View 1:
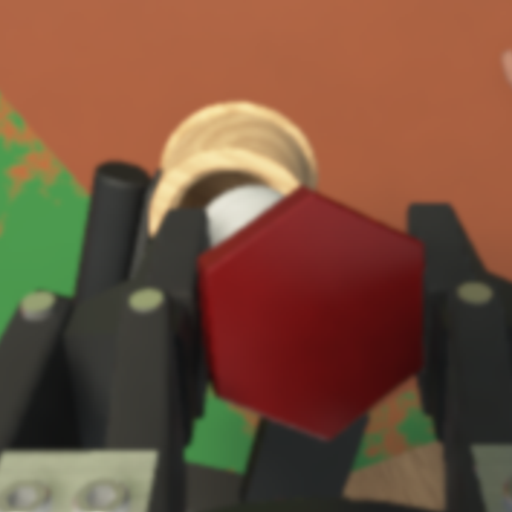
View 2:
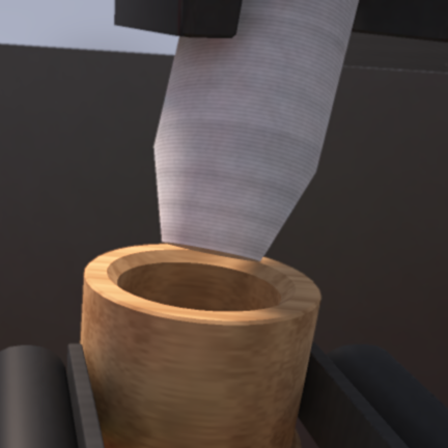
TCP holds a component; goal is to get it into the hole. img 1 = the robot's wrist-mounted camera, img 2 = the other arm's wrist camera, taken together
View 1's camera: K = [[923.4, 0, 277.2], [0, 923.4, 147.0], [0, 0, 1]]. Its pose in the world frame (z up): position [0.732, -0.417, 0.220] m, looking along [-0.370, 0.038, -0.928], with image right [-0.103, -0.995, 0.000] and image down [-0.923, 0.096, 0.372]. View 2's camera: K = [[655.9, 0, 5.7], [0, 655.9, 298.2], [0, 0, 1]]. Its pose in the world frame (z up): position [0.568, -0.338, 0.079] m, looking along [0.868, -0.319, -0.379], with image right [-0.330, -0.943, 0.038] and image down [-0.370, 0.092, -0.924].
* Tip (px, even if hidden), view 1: (238, 230)
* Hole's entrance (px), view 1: (230, 226)
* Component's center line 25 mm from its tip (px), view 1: (265, 259)
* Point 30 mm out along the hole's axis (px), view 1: (218, 298)
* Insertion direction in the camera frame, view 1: [0.03, -0.36, 0.93]
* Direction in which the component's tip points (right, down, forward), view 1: [-0.24, -0.12, 0.96]
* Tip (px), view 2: (210, 251)
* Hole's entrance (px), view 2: (198, 276)
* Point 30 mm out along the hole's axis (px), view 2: (223, 67)
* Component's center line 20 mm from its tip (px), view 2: (241, 120)
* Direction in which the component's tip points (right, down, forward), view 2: [-0.21, 0.97, 0.08]
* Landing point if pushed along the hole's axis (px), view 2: (207, 274)
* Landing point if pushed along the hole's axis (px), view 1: (240, 223)

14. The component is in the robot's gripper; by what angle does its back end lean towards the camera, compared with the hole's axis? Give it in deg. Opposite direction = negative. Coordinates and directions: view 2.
-19

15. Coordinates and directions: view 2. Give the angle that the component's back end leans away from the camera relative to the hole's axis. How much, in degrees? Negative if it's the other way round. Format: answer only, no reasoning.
19

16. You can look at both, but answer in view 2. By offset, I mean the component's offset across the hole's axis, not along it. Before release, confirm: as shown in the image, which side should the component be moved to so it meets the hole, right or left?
Left

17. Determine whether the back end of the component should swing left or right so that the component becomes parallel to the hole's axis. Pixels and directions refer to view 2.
Left

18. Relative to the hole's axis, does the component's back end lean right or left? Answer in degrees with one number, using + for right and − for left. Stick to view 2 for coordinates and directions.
6

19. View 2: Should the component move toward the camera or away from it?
toward

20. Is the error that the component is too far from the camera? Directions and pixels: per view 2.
Yes

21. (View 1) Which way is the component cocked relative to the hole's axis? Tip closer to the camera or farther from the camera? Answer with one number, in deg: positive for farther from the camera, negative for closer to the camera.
16

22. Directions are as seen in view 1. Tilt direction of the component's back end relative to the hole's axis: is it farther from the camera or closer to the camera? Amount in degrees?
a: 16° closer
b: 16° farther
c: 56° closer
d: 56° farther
a
